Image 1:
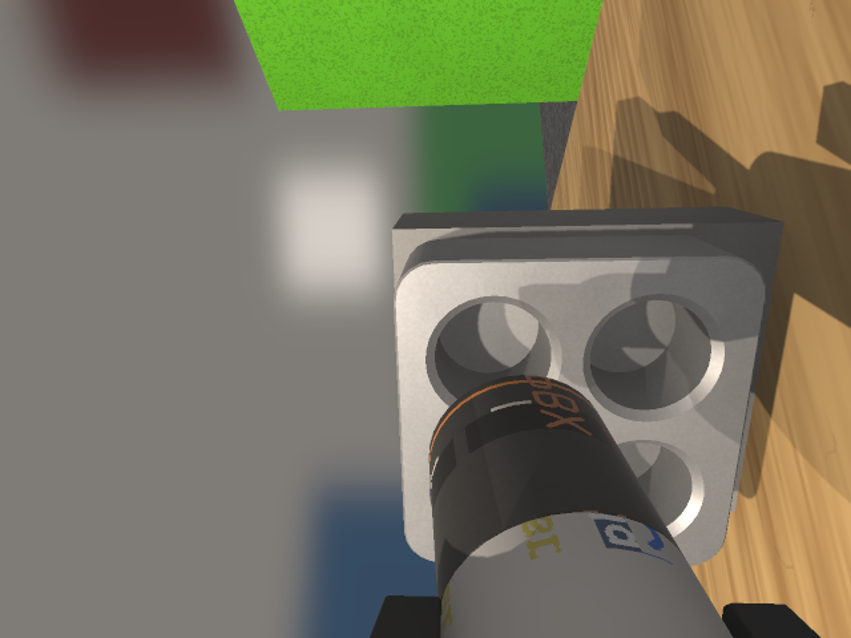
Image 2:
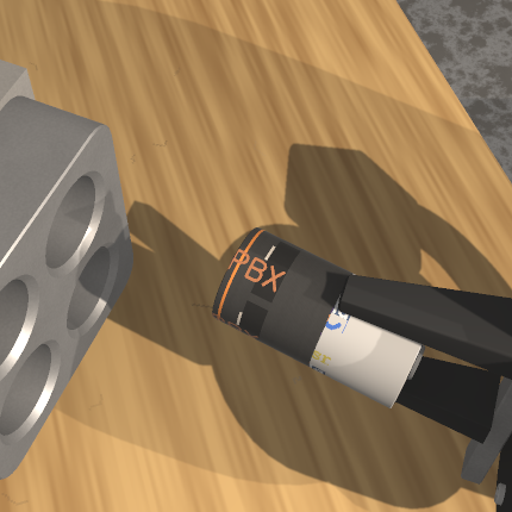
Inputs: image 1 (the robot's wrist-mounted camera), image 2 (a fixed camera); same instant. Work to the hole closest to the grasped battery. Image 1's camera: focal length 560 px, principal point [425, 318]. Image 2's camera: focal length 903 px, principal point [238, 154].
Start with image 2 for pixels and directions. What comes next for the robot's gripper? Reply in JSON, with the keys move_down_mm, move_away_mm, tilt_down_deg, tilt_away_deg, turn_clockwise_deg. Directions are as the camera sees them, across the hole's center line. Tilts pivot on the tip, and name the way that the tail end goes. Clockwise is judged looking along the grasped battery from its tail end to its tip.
{"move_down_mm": 3.2, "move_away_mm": -2.7, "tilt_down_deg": -6, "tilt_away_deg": -2, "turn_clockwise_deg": 0}
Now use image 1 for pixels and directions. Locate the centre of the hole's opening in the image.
[493, 361]
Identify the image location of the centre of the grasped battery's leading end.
[517, 452]
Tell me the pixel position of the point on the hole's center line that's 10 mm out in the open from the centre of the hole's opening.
[496, 379]
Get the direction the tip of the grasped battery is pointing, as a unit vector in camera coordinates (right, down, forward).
[-0.03, -0.37, 0.93]
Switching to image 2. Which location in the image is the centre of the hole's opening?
[76, 224]
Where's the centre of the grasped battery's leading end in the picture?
[235, 271]
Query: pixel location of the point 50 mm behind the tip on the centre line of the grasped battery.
[413, 360]
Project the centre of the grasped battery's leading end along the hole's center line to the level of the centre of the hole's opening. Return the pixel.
[84, 214]
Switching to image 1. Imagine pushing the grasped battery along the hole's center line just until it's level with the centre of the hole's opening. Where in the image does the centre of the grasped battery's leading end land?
[497, 344]
